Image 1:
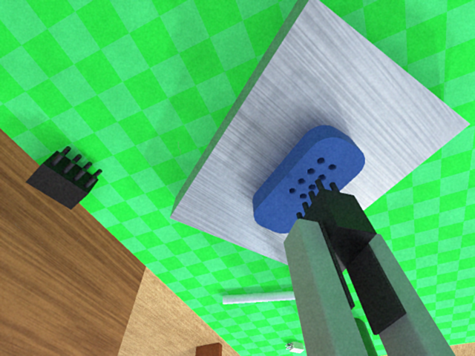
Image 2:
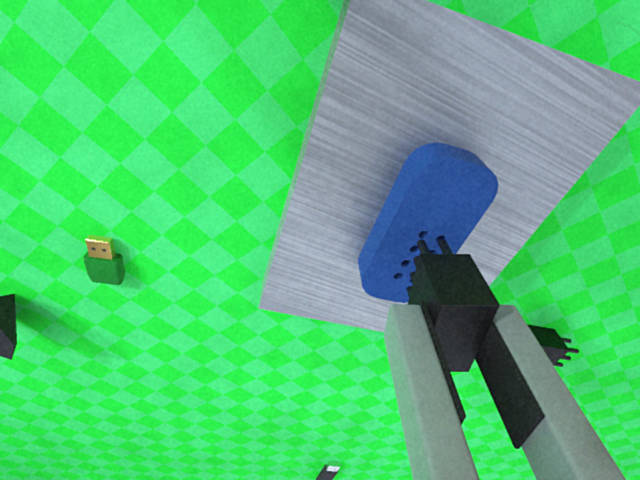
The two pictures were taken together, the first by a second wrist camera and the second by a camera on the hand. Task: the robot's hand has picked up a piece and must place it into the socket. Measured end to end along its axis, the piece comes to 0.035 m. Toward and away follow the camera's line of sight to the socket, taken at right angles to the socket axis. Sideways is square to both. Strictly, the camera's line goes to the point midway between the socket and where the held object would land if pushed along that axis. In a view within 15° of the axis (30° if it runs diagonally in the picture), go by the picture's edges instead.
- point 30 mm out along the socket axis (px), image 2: (440, 313)
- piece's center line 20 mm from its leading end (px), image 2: (441, 305)
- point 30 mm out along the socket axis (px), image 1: (328, 218)
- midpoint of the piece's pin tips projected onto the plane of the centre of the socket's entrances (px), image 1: (309, 187)
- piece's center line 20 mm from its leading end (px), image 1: (326, 228)
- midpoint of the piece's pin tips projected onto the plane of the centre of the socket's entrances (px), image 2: (418, 249)
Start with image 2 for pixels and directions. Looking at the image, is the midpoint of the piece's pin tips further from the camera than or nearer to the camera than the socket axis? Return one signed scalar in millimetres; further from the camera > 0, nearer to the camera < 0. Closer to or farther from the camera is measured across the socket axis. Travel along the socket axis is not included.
-5.3
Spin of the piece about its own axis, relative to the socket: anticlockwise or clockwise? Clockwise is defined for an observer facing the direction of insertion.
anticlockwise
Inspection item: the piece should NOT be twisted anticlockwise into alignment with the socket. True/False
True
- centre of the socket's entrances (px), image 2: (419, 258)
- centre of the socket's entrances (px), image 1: (311, 179)
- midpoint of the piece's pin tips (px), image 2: (425, 266)
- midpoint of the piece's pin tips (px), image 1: (314, 199)
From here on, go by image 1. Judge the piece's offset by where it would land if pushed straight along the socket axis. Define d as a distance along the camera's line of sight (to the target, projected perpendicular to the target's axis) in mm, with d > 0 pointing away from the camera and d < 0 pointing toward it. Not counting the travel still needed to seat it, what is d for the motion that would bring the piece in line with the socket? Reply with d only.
-4.8
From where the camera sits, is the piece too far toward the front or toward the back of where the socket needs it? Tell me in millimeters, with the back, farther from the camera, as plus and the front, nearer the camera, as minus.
+4.8 mm
